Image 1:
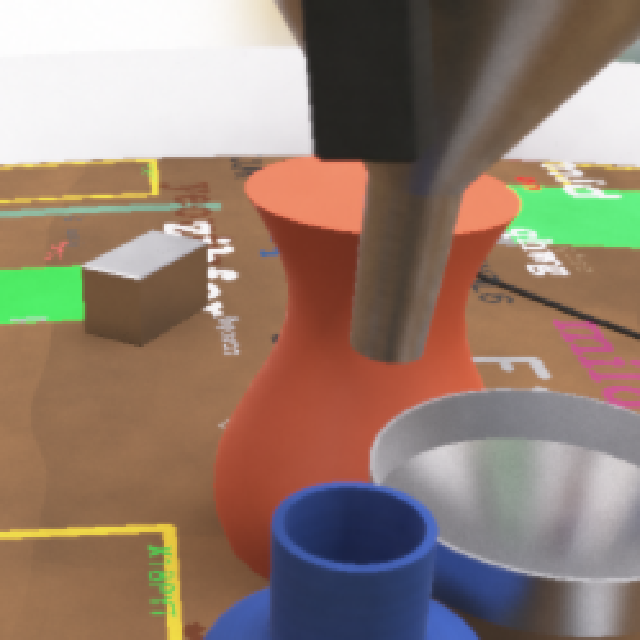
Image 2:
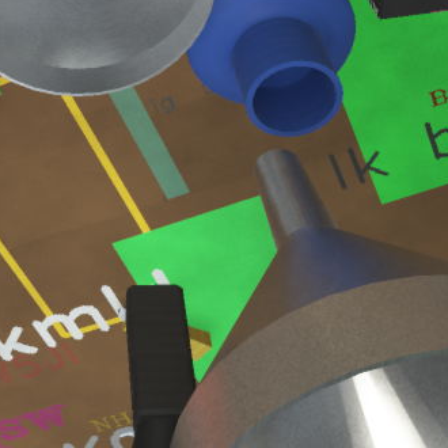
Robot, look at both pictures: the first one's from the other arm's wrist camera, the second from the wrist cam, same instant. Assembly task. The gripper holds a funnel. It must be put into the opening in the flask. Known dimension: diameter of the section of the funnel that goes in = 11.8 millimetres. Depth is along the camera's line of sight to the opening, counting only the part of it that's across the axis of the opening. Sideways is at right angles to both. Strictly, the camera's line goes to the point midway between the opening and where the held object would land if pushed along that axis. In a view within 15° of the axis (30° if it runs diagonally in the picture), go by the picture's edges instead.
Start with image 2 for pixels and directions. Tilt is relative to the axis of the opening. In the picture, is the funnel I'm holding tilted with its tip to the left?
Yes

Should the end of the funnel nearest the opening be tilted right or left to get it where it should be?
right

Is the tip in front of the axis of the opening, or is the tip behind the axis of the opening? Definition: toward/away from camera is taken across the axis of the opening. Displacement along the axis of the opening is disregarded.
In front
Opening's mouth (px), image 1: (355, 524)
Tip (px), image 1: (386, 345)
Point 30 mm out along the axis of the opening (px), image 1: (368, 309)
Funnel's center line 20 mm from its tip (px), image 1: (412, 200)
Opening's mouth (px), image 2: (294, 99)
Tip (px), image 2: (276, 168)
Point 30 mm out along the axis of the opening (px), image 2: (333, 200)
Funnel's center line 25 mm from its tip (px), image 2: (316, 260)
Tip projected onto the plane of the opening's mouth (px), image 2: (254, 99)
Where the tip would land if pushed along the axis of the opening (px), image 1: (375, 491)

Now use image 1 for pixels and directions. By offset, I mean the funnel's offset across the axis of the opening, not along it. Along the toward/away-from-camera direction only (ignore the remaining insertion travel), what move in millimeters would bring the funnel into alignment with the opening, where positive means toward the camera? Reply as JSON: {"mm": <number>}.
{"mm": 8.6}
